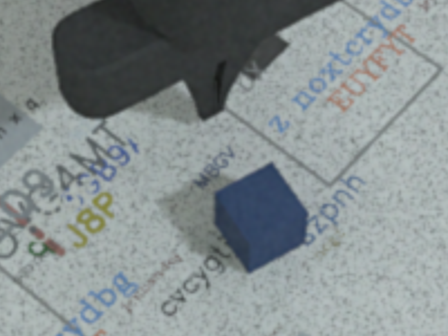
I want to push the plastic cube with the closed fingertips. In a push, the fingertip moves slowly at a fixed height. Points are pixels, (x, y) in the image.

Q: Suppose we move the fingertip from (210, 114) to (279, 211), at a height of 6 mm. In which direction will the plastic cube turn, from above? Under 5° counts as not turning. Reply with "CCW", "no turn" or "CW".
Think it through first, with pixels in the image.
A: In the image, it goes mostly down.
The center of mass is at (260, 218). Projected to the push's height, it's at (259, 227).
The push's line passes right of the center of mass.
Pushing down, right of the center of mass, turns it clockwise.
Answer: CW
